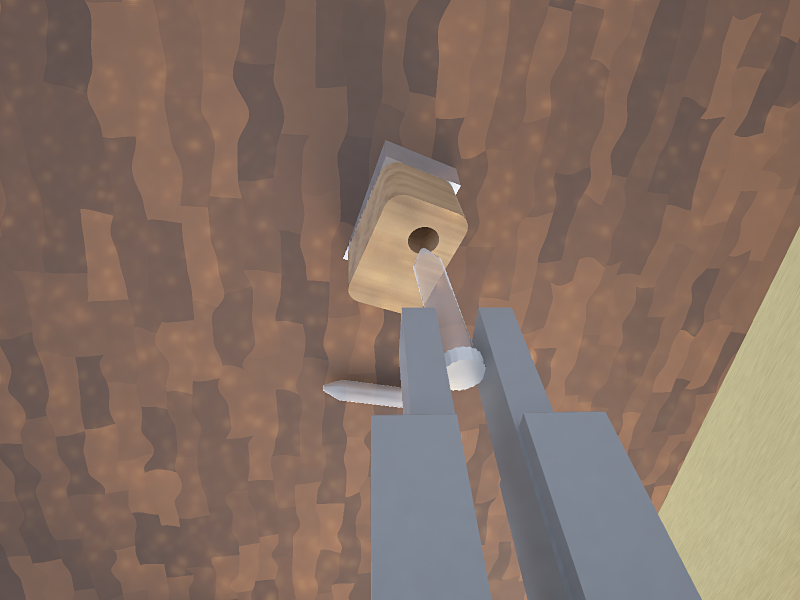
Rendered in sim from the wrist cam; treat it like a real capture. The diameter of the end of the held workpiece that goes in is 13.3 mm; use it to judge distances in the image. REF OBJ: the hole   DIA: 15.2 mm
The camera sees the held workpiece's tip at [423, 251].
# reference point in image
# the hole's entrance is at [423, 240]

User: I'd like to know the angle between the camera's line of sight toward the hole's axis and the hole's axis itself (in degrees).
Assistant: 32.7 degrees

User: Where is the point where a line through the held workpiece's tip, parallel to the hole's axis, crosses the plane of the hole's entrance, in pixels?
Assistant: [420, 241]

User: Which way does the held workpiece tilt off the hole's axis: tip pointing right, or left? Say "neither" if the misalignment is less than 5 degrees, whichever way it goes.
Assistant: neither

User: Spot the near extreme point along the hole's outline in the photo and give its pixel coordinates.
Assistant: [420, 227]

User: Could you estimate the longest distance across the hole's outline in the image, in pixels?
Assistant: 32 px

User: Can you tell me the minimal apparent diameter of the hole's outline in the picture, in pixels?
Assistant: 27 px

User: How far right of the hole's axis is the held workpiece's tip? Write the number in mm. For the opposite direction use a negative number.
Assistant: -1

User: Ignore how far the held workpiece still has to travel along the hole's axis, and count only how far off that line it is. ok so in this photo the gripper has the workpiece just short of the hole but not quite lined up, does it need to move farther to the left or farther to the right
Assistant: farther to the right

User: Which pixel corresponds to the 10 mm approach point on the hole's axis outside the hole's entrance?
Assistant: [426, 252]

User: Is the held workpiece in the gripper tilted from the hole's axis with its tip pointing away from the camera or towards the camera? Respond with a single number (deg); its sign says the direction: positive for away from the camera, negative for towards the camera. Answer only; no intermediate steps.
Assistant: -2.7

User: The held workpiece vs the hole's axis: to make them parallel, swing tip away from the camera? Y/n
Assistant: Yes

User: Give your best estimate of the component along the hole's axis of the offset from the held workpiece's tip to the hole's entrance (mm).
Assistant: 9 mm

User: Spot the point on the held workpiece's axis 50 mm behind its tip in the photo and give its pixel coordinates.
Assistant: [447, 326]

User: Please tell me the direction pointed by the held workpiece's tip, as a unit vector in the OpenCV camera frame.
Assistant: [-0.14, -0.65, 0.74]

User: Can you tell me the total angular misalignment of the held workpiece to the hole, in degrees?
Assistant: 3.8 degrees
